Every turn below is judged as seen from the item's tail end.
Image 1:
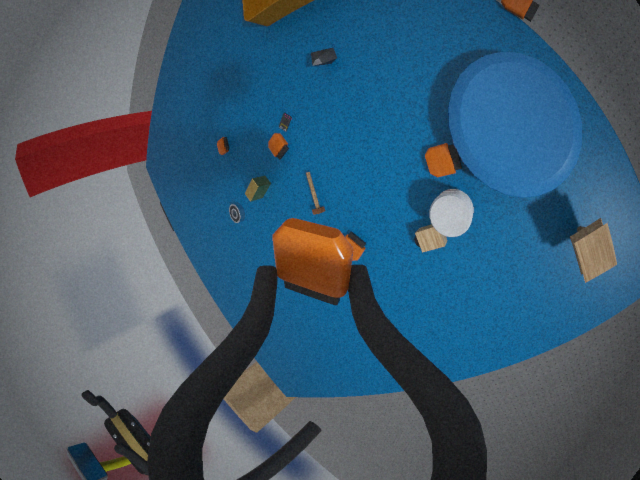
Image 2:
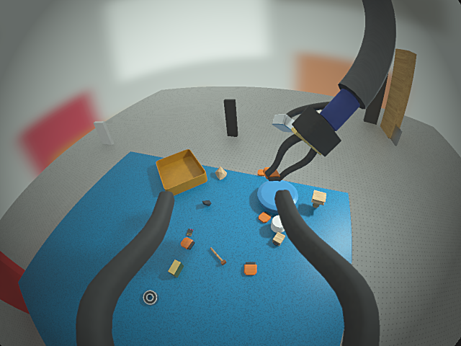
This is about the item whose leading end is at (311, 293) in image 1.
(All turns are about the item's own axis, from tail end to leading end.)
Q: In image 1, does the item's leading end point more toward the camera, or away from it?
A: away

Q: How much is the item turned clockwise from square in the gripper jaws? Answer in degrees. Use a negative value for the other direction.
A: 26.4
